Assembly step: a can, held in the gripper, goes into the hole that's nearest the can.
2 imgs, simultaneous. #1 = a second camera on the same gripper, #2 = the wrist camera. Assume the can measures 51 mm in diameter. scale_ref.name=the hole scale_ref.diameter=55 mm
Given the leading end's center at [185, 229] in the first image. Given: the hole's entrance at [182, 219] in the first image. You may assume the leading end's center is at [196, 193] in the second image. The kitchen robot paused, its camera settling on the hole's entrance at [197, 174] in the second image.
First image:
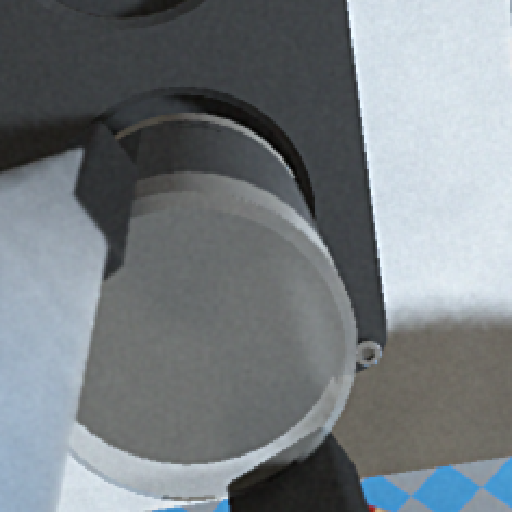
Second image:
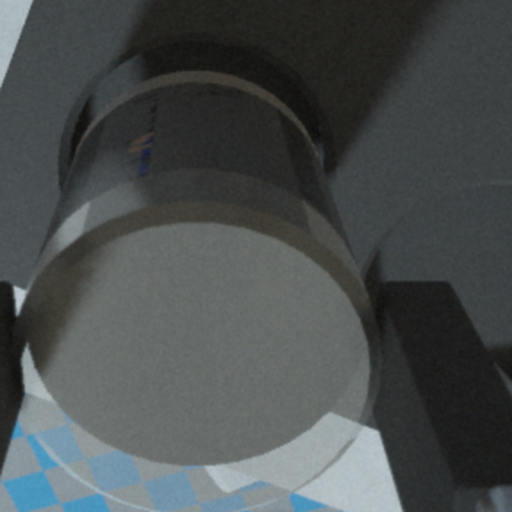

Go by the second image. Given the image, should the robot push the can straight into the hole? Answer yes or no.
Yes. It's lined up and straight, so slide it straight in.
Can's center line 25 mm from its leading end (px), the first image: [186, 266]
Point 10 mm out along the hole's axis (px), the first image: [182, 232]
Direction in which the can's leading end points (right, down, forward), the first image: [0.03, -0.32, 0.95]
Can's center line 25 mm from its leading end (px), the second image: [196, 244]
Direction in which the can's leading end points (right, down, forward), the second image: [0.00, -0.47, 0.88]
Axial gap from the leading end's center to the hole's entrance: 9.1 mm
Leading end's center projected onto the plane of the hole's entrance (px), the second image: [196, 177]
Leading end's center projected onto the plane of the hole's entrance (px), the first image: [185, 218]

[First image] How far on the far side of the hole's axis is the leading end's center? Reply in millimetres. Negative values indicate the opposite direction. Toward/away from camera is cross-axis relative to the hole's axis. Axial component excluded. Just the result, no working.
-0.2
